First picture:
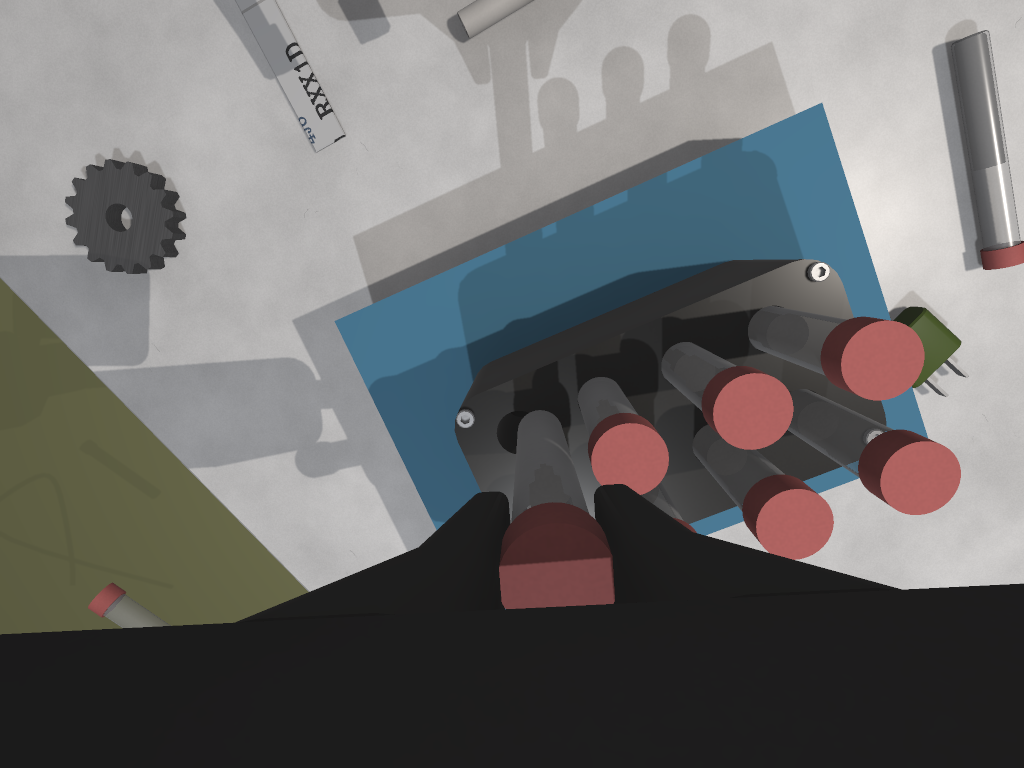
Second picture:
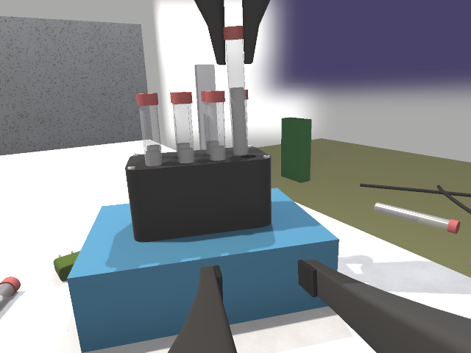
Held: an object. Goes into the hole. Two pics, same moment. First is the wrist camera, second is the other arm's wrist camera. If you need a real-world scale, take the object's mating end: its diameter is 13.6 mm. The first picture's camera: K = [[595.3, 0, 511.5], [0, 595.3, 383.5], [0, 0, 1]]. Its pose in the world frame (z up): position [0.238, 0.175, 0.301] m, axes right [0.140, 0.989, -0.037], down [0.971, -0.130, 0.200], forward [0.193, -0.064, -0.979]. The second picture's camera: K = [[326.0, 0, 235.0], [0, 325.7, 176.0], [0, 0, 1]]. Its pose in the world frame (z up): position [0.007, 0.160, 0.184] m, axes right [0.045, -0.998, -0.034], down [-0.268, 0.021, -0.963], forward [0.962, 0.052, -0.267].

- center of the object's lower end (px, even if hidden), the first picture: (540, 431)
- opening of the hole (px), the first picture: (519, 432)
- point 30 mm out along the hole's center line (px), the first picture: (516, 465)
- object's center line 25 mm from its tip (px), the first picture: (542, 450)
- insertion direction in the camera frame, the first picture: [0.04, -0.20, 0.98]
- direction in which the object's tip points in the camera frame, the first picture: [0.02, -0.12, 0.99]
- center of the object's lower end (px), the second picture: (240, 154)
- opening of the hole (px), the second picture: (248, 156)
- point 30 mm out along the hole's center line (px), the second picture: (247, 122)
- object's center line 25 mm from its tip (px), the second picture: (239, 126)
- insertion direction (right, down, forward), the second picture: [0.03, 0.96, 0.27]
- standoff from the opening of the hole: 2.3 mm
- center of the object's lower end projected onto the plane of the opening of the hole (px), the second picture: (240, 156)
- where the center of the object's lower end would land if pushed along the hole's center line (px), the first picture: (539, 429)
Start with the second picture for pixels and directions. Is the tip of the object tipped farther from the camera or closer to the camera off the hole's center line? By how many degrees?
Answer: 4.6 deg farther
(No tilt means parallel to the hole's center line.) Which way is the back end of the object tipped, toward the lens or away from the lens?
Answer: Toward the lens
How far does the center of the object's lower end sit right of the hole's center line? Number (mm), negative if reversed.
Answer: -6.5
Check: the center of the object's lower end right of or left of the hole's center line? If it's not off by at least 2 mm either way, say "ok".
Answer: left
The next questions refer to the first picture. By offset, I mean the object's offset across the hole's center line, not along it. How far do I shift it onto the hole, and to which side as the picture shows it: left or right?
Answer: 6.3 mm to the left
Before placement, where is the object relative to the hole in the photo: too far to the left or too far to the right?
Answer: It's too far to the right.
